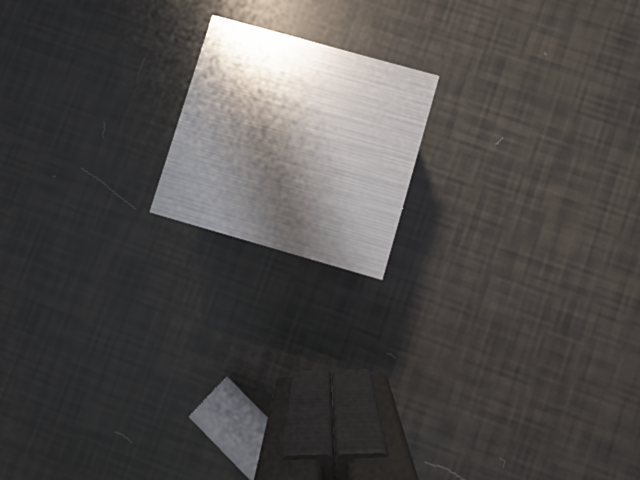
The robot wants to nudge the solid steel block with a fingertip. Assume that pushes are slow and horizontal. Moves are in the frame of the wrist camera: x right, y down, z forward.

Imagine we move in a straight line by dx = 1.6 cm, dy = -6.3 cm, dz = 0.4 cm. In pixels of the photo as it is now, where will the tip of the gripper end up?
(386, 169)

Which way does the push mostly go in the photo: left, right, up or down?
up

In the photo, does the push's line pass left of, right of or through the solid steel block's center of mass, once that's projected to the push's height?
Right of it

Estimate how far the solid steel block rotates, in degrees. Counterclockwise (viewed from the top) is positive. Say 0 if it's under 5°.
38

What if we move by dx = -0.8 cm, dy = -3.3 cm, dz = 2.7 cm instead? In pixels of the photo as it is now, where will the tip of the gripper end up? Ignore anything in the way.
(307, 267)

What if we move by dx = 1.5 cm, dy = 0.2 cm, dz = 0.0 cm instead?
(387, 403)

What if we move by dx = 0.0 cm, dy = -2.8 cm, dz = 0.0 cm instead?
(332, 292)

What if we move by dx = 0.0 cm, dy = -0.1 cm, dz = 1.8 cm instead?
(330, 368)

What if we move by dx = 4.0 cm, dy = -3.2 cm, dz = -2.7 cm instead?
(535, 296)
